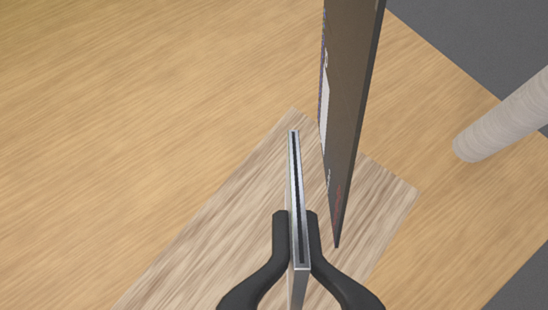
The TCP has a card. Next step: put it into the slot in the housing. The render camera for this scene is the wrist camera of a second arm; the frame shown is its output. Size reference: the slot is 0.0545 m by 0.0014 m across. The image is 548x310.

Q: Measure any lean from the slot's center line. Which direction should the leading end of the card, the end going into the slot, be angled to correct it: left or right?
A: left
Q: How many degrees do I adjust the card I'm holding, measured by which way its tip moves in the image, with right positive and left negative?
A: -3°
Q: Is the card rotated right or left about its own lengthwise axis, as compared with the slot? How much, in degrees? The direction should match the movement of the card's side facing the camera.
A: Left, 1°
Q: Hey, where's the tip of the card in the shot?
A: (325, 169)
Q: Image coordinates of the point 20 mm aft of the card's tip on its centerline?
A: (330, 118)
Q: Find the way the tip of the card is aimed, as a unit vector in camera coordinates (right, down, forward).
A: [0.06, 0.71, 0.70]
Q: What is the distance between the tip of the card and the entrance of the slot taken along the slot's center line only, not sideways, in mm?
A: 7.9 mm
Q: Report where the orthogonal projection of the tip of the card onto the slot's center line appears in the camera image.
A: (298, 168)
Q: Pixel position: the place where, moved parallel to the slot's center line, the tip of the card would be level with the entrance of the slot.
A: (322, 185)
